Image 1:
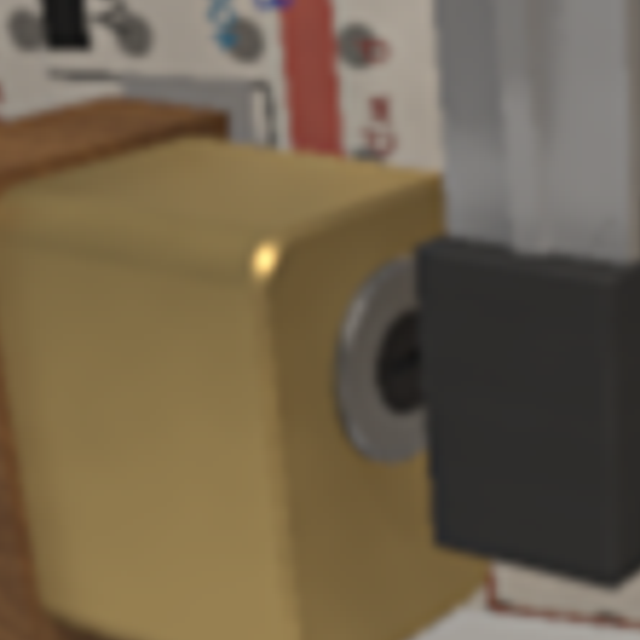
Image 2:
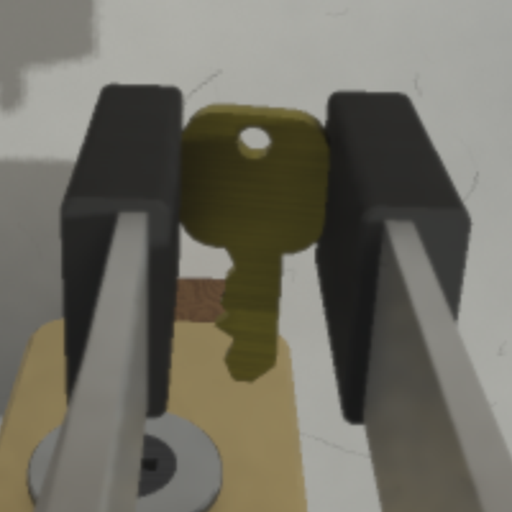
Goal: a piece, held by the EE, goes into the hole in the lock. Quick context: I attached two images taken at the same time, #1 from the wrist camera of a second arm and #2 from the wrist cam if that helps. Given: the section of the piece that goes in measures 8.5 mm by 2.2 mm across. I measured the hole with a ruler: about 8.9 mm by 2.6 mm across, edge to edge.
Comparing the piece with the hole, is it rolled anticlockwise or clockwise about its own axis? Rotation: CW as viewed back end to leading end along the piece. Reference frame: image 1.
clockwise
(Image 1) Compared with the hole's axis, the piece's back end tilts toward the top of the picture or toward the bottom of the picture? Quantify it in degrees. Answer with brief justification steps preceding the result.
Leading end at (428, 420)
10 mm back along its center line: (495, 434)
If it were straight, that would be at (495, 434)
The difference has a component of 0.2 px toward the top of the picture
At about 8.26 px/mm, that's 0.2 / 8.26 = 0.0 mm
Its back end leans asin(0.0 / 10) = 0° that way
=> 0°
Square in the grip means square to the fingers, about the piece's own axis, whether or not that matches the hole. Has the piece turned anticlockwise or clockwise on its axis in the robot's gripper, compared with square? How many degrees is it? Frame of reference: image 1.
8° clockwise
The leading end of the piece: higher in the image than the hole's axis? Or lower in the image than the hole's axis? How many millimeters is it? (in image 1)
6.8 mm lower
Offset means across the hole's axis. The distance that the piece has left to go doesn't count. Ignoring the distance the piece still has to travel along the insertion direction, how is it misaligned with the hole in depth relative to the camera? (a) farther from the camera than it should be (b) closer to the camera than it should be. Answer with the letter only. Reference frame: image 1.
b
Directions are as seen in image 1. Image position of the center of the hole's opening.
(409, 362)
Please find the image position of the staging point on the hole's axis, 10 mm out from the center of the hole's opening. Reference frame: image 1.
(470, 374)
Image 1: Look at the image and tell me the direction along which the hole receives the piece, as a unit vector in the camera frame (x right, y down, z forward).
[-0.87, -0.20, 0.44]
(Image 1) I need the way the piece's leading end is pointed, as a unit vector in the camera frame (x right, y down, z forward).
[-0.88, -0.20, 0.44]
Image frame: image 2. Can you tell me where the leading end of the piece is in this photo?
(243, 376)
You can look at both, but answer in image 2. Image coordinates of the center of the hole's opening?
(125, 463)
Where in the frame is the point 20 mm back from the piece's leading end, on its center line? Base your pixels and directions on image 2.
(250, 245)
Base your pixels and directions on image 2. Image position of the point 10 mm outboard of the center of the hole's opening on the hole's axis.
(125, 405)
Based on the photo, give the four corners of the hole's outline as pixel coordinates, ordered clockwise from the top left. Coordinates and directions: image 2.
(95, 456), (157, 458), (156, 471), (93, 468)
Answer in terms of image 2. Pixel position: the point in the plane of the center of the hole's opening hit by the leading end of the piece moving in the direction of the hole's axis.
(239, 466)
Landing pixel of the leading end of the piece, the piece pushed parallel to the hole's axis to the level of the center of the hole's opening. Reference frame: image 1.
(332, 399)
